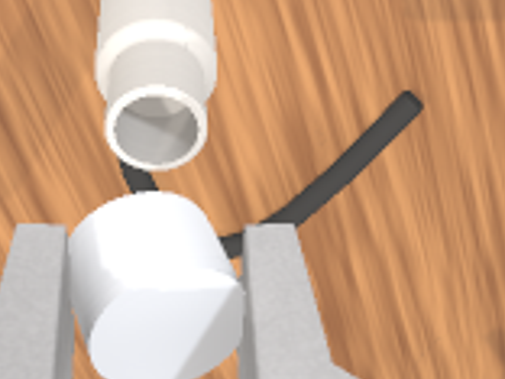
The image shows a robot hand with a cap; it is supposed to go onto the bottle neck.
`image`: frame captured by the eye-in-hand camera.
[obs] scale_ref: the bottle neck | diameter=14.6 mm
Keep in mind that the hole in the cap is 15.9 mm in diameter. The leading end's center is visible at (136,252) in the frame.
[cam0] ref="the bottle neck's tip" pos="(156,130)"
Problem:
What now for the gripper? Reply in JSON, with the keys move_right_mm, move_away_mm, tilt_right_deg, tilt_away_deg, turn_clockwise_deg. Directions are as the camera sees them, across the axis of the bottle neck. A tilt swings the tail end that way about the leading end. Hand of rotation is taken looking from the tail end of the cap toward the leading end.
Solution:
{"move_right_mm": 2.4, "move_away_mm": 2.4, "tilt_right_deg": -17, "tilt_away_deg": -1, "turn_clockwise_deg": 0}
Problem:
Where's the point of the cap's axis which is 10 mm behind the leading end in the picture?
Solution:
(161,309)
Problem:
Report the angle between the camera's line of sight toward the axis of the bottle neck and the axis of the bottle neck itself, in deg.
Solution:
35°
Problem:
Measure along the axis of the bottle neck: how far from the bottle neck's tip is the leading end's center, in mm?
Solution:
29 mm
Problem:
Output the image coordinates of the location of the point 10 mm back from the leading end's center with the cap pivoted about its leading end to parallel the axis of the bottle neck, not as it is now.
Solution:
(135,311)
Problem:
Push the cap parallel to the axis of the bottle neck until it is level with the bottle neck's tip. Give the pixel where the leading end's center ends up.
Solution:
(139,116)
